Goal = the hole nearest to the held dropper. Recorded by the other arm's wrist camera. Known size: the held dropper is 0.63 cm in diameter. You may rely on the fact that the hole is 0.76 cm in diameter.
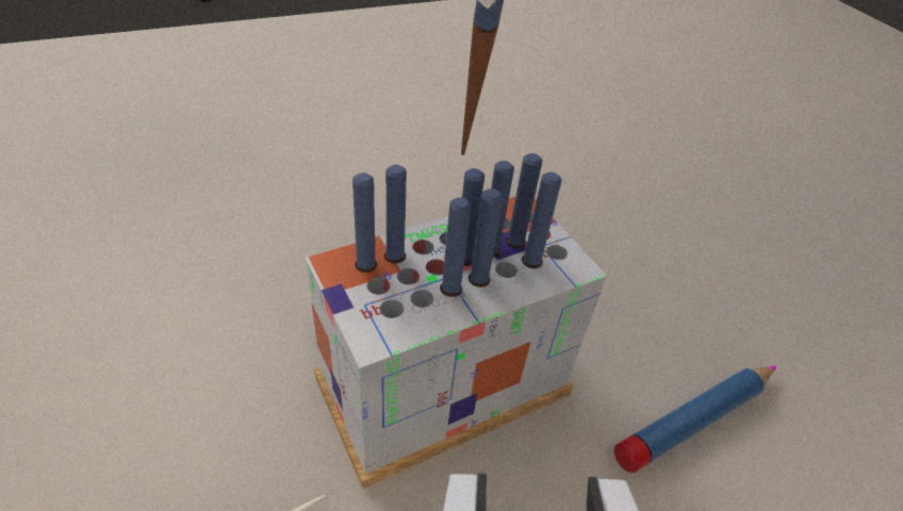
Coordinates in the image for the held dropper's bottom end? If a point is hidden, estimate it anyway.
[462, 153]
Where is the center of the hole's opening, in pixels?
[450, 238]
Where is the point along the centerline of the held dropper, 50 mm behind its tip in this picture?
[484, 31]
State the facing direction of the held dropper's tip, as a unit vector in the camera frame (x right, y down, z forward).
[-0.09, 0.45, 0.89]
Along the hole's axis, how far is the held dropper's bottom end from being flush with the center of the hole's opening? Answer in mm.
35.3 mm
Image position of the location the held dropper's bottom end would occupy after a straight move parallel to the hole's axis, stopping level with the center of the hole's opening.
[454, 234]
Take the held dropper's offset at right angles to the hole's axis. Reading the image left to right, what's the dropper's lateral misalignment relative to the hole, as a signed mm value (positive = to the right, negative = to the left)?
+1.4 mm
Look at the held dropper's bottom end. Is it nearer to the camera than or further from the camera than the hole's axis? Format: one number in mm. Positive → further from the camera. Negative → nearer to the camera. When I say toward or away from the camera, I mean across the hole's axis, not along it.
2.4
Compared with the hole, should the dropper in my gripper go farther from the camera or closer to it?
It should go closer to the camera.
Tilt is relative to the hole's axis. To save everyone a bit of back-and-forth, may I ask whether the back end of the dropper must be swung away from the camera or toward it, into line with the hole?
Away
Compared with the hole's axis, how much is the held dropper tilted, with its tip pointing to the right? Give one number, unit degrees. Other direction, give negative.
-2
